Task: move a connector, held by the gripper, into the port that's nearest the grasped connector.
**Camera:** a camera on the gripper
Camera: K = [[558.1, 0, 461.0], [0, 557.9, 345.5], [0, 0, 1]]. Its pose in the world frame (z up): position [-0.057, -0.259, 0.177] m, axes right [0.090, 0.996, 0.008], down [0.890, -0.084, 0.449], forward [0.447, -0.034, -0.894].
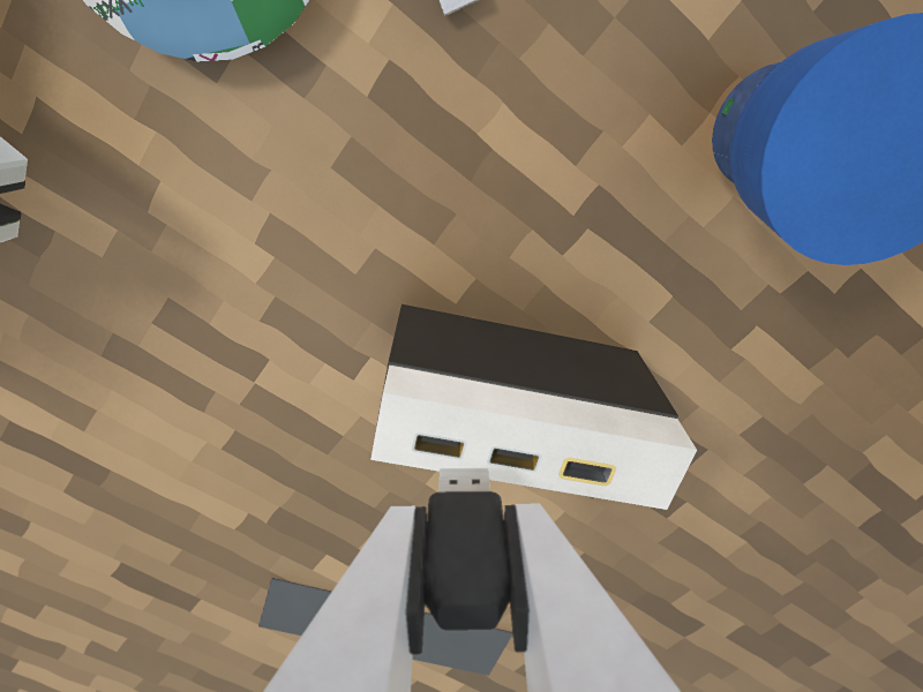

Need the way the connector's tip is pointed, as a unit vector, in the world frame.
[0.07, -0.01, -1.00]
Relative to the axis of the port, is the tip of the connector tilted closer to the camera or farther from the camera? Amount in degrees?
Farther, 4 degrees
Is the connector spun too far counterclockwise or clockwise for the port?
Counterclockwise
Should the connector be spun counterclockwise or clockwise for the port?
Clockwise
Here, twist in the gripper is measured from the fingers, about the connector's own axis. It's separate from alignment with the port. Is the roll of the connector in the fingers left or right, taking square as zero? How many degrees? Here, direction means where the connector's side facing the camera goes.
Right, 1 degree
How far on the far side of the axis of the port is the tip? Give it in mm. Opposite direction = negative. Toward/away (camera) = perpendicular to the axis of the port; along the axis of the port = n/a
1
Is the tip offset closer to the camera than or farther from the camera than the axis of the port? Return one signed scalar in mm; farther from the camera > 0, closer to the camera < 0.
1
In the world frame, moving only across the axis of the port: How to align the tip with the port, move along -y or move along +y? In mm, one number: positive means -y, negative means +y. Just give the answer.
6
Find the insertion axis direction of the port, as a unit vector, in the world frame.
[0.00, 0.00, -1.00]
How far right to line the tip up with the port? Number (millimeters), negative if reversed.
-6
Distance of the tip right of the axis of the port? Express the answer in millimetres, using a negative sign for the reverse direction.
6
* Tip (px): (464, 475)
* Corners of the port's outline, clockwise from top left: (417, 434), (464, 442), (460, 457), (413, 449)
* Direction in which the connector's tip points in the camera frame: [-0.01, -0.39, 0.92]
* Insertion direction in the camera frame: [-0.01, -0.45, 0.89]
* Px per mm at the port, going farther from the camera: 3.1
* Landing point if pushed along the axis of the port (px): (463, 448)
